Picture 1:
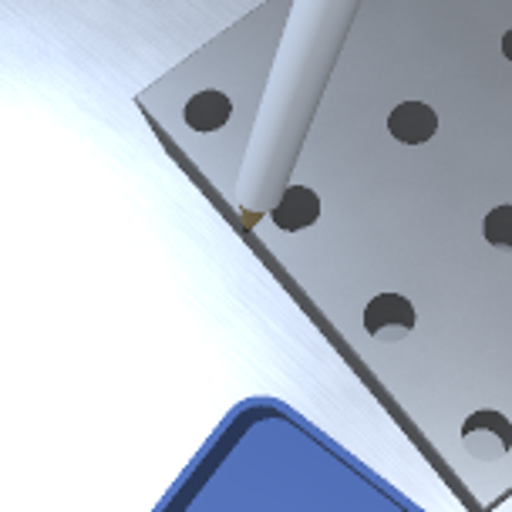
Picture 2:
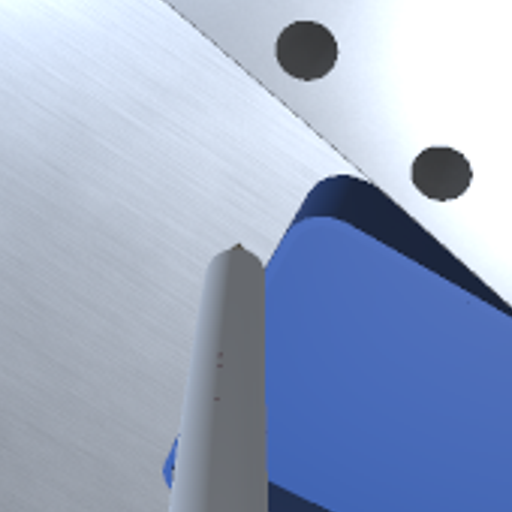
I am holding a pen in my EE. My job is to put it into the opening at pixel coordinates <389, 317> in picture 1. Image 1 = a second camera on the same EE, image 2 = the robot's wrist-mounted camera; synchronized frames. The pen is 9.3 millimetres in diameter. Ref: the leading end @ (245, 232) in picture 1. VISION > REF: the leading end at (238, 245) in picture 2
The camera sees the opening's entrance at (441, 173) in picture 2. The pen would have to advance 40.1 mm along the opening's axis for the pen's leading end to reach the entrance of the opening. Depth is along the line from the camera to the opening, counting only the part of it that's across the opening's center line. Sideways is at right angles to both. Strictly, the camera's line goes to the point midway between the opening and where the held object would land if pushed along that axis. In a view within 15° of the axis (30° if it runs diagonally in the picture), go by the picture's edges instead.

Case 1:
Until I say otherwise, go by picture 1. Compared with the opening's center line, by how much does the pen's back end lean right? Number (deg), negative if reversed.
+20.4

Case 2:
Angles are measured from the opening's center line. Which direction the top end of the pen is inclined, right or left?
It is inclined to the right.

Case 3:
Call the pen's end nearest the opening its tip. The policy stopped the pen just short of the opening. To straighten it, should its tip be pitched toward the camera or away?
Its tip should be pitched away from the camera.

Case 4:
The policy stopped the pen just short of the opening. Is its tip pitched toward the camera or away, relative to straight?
Its tip is pitched toward the camera.

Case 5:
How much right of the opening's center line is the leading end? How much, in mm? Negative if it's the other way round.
-23.7

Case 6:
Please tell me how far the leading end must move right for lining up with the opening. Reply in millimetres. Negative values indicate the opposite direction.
+23.7

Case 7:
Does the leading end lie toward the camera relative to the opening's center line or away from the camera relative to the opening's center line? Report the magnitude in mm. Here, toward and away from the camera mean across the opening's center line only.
away, 16.9 mm

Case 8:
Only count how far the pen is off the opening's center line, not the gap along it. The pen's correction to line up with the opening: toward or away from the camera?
Toward
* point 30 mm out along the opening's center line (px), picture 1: (383, 281)
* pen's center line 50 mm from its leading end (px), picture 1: (293, 92)
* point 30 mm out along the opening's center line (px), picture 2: (417, 247)
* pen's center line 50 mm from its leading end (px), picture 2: (227, 369)
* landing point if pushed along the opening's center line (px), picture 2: (299, 147)
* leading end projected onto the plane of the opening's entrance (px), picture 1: (273, 286)

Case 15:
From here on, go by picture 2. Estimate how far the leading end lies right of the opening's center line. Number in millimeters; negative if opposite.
-28.1

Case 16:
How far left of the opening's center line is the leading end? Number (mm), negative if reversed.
+28.1
